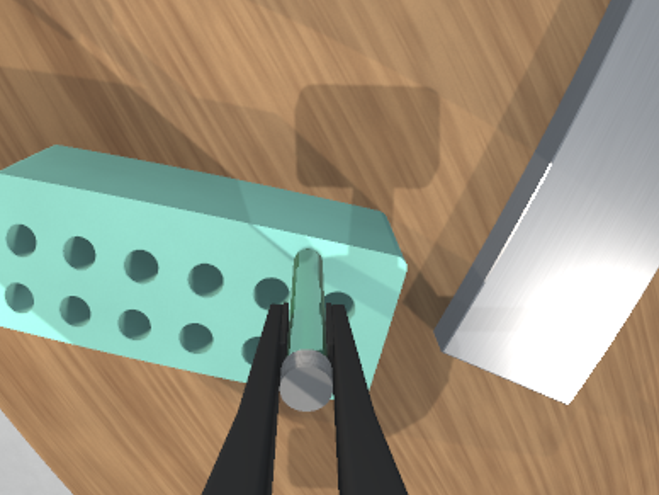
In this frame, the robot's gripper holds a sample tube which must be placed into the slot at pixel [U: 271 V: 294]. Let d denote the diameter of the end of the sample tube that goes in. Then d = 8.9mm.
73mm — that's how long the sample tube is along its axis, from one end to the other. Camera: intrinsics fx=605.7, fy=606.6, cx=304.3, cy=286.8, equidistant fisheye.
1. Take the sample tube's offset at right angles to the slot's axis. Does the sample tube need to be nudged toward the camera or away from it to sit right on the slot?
Away from it

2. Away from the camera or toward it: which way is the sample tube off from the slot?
toward

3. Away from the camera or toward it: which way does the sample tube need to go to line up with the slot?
away

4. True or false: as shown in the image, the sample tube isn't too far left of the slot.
True

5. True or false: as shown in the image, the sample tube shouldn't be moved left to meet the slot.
False

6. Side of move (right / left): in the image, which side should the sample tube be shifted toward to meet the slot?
Left
